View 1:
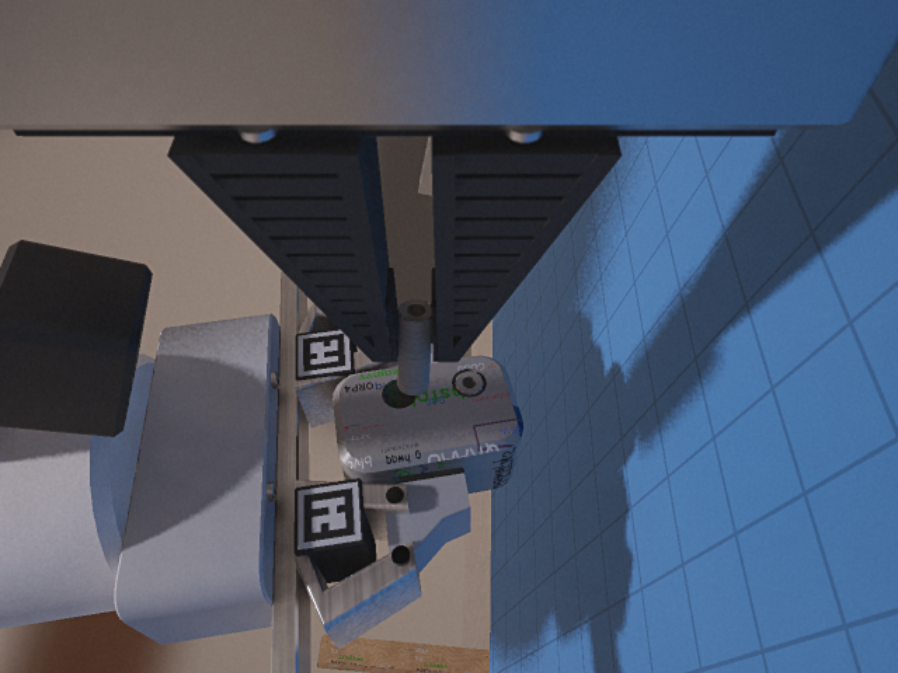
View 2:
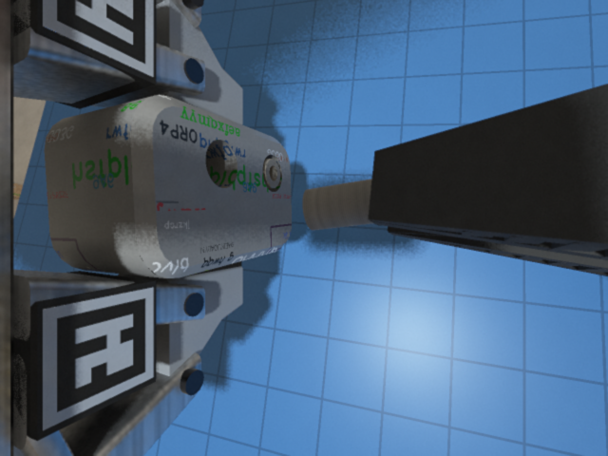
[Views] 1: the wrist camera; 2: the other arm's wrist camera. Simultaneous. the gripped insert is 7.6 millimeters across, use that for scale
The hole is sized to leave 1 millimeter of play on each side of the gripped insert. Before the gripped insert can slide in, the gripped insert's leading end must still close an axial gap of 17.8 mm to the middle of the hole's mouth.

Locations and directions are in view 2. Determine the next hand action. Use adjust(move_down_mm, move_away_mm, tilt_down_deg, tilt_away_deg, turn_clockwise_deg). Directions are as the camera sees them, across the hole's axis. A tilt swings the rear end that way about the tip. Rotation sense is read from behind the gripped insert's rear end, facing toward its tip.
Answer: adjust(-9.7, -1.6, 6, -4, 0)
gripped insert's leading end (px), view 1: x=413, y=383
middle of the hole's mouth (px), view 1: x=399, y=393
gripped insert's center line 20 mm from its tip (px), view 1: x=415, y=322
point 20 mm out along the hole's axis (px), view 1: x=396, y=348
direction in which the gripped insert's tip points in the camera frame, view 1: [-0.07, 0.71, 0.70]
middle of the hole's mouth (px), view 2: x=222, y=164
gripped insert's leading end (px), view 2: x=310, y=209
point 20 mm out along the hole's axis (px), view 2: x=314, y=154
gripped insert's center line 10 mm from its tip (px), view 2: x=364, y=202
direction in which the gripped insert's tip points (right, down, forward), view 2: [-0.93, 0.11, 0.36]
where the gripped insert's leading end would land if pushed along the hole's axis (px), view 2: x=232, y=211
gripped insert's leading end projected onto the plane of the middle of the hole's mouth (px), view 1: x=414, y=422
